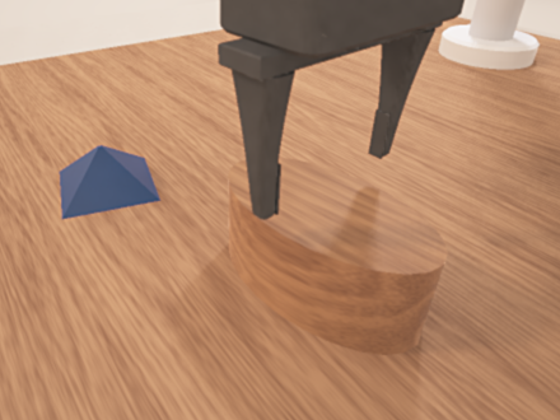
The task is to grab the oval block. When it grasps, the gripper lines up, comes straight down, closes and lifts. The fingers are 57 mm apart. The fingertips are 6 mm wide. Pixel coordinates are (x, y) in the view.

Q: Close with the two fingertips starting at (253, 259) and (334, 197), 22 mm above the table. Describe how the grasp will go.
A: It's held firmly, and lifts cleanly.
